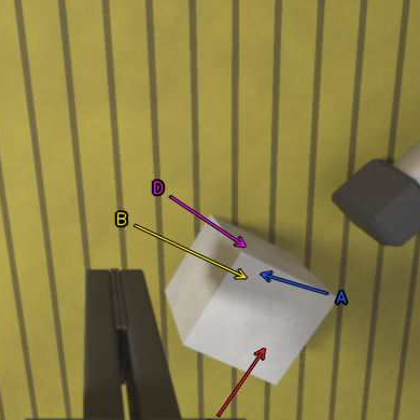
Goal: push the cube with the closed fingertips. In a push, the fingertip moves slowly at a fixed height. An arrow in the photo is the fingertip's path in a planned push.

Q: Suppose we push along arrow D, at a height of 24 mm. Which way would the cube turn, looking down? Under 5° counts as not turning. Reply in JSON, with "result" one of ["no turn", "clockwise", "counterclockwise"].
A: {"result": "clockwise"}
